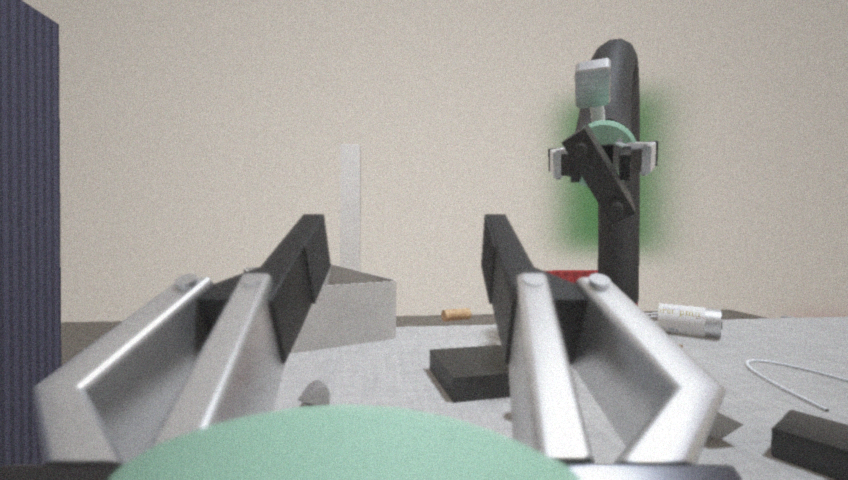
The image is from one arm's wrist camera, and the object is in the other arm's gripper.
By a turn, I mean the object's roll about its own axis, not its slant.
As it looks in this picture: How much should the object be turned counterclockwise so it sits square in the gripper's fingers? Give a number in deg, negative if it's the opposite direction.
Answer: -29
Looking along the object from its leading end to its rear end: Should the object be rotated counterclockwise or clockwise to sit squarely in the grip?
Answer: Clockwise
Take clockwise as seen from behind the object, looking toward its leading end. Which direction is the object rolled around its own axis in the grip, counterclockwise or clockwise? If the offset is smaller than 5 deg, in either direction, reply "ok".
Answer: Clockwise
